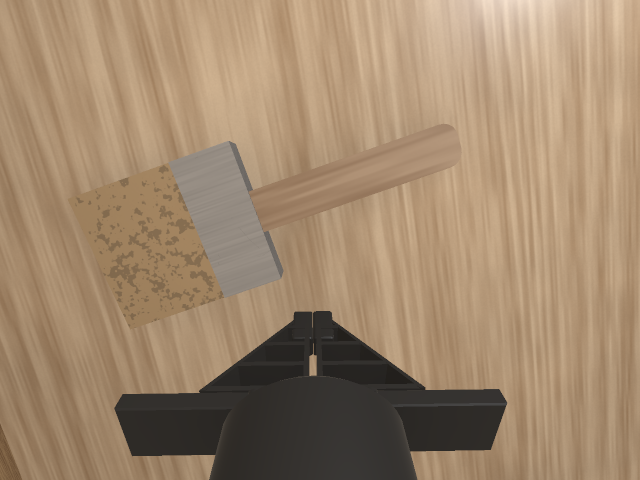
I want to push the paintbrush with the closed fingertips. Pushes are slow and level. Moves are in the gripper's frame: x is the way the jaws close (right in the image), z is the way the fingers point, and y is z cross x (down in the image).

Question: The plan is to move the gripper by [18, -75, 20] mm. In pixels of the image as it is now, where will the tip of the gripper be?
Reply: [354, 146]

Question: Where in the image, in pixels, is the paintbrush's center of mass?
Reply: [238, 217]

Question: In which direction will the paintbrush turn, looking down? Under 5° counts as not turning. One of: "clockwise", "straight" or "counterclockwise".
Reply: counterclockwise
